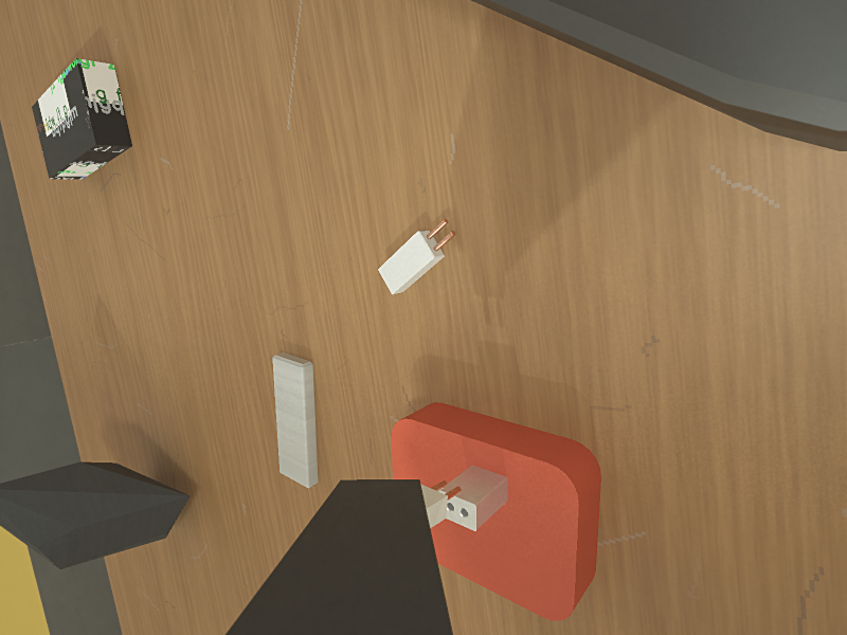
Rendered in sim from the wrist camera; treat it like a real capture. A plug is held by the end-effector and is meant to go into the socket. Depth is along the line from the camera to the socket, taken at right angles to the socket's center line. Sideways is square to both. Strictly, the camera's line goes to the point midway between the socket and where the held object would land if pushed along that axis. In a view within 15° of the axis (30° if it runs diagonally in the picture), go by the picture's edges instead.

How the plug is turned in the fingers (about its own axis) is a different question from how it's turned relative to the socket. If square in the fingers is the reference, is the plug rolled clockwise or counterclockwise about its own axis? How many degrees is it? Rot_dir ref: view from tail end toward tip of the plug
0 degrees
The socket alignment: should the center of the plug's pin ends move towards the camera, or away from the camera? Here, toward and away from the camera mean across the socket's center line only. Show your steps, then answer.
Tip at [451, 486], socket at [456, 510]
Gap along the axis ≈ 1.4 mm
Pushed straight in, it lands at [455, 483]
Its miss has a component of 14.8 px towards the camera
Scale that way ≈ 3.39 px/mm
Offset = 14.8 / 3.39 = 4.4 mm
Answer: away
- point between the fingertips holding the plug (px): [382, 517]
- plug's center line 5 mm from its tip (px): [436, 495]
